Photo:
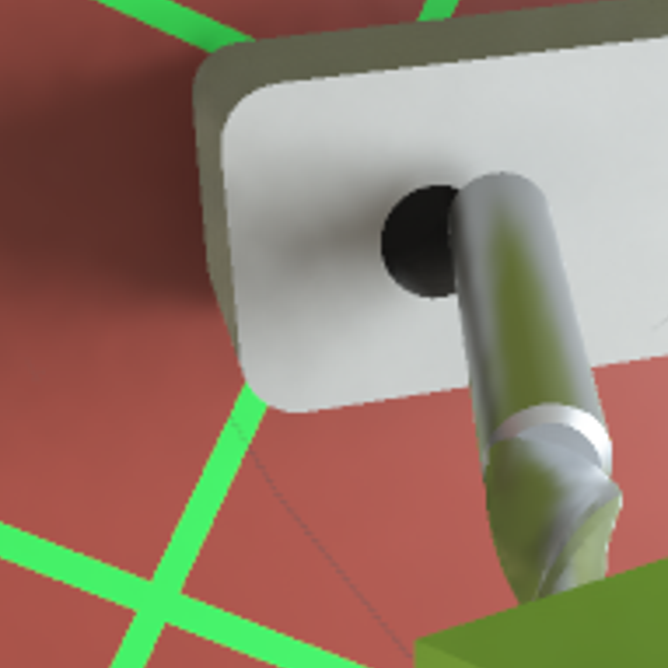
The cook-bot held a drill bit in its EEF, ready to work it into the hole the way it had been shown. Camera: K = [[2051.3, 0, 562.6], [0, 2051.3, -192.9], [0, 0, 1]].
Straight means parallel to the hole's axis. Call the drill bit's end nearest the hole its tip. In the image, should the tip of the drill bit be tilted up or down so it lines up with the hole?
down
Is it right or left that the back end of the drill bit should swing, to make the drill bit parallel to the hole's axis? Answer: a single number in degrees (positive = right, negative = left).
+7
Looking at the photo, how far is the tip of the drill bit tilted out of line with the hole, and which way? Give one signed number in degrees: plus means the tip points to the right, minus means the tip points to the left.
7°
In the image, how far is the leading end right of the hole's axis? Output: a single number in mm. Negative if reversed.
+4
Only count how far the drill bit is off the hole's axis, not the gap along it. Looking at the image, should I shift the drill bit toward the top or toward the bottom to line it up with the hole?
Shift it toward the bottom of the image.
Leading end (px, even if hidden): (498, 216)
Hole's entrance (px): (436, 241)
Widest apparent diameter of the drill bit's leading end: 83 px
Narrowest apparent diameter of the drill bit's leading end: 76 px
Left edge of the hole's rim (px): (380, 244)
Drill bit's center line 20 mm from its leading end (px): (523, 343)
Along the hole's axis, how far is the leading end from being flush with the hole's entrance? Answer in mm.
Unclear when looking along the axis: about 0 to 9 mm. A look from the side would settle it.
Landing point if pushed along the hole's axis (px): (490, 209)
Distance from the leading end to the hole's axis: 5 mm
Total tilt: 16°
